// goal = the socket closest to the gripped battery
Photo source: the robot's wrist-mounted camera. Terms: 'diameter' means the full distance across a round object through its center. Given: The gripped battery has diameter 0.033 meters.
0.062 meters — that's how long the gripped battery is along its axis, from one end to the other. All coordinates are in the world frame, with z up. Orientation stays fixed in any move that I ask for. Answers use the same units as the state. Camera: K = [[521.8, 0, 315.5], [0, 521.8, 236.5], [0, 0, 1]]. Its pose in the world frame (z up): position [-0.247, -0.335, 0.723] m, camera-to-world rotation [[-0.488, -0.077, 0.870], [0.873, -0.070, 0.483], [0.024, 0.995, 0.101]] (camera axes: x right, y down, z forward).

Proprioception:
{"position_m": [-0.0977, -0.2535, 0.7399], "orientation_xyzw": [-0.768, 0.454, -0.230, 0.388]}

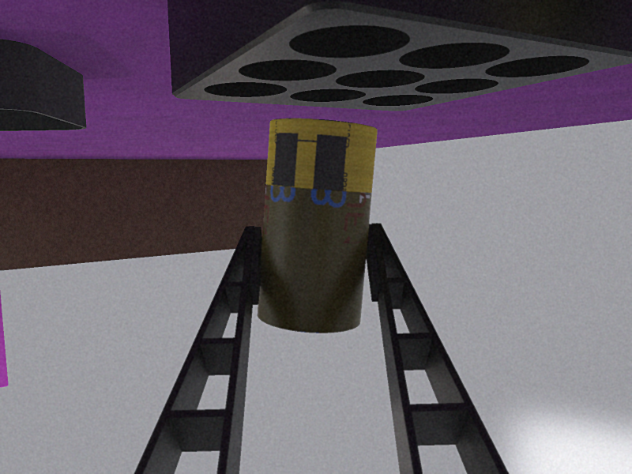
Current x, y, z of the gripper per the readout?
[-0.0977, -0.2535, 0.7399]

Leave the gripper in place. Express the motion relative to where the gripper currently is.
[0.0000, 0.0000, 0.0000]

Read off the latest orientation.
[-0.768, 0.454, -0.230, 0.388]

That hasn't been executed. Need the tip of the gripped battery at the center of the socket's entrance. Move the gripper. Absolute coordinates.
[-0.1041, -0.2479, 0.7166]
